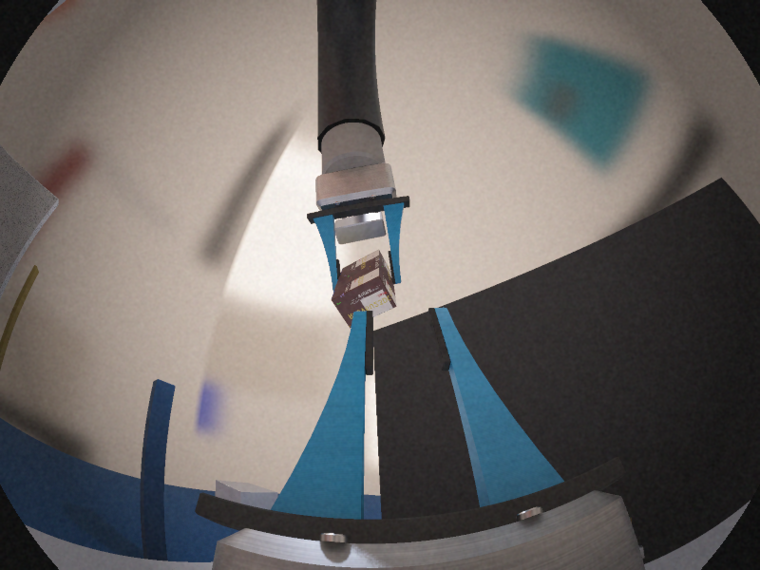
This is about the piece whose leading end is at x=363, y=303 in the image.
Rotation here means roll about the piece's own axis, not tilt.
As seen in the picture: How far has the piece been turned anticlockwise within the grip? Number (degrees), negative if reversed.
+19
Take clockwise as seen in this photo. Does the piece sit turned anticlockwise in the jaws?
Yes
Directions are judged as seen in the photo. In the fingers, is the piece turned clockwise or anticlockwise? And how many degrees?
19 deg anticlockwise
